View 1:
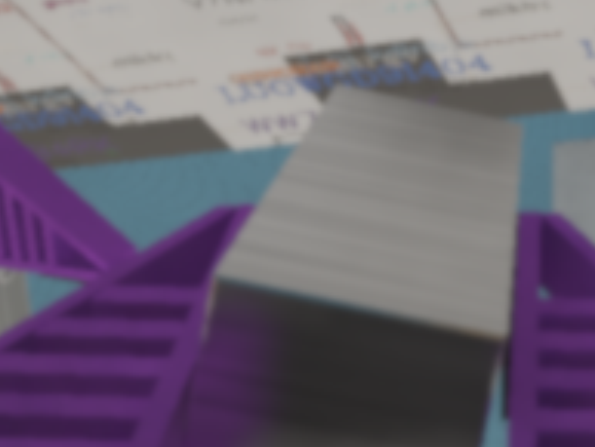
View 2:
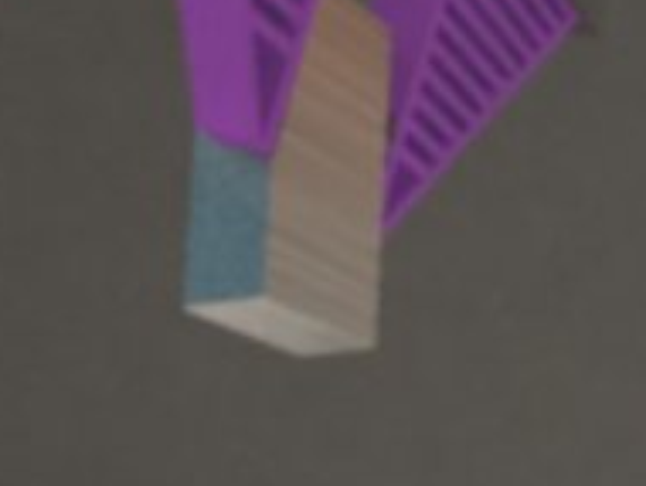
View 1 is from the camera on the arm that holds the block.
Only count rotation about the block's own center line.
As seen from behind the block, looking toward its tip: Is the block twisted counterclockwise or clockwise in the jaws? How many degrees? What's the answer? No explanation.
Clockwise, 11°
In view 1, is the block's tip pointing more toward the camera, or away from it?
Away
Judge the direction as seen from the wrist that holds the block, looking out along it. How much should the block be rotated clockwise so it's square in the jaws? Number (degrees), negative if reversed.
-11
